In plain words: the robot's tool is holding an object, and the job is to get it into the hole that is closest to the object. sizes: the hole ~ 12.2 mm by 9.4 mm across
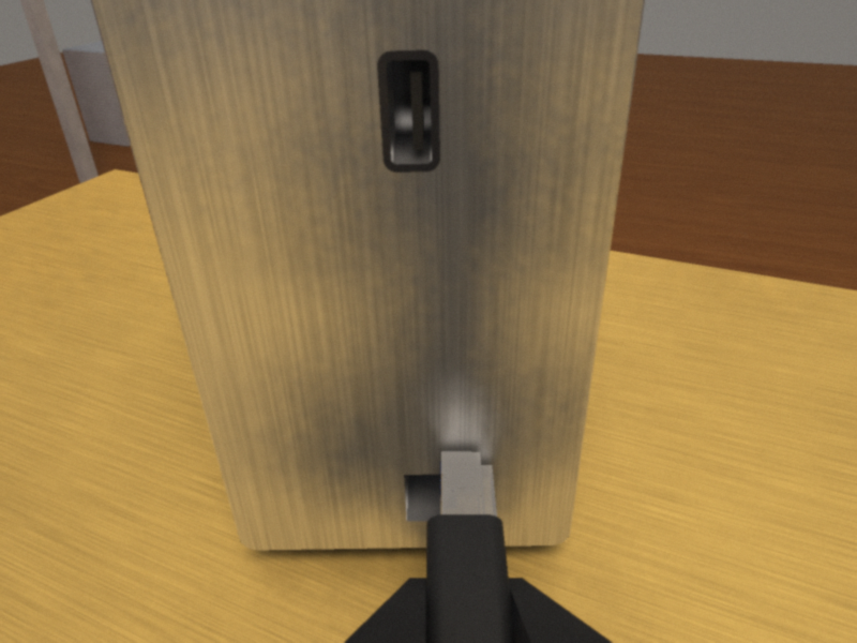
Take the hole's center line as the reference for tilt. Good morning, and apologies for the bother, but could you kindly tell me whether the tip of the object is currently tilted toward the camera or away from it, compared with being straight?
Toward
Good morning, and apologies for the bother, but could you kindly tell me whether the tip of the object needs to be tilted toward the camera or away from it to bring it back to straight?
Away
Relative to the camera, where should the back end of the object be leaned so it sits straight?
Toward the camera
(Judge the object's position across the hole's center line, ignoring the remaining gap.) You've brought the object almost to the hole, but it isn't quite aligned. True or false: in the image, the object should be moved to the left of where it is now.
True
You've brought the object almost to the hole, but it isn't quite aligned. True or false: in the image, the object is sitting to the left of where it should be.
False
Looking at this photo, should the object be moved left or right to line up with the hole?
It should be moved left.
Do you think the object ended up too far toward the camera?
Yes
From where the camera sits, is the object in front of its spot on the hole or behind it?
in front
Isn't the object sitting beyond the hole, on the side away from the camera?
No
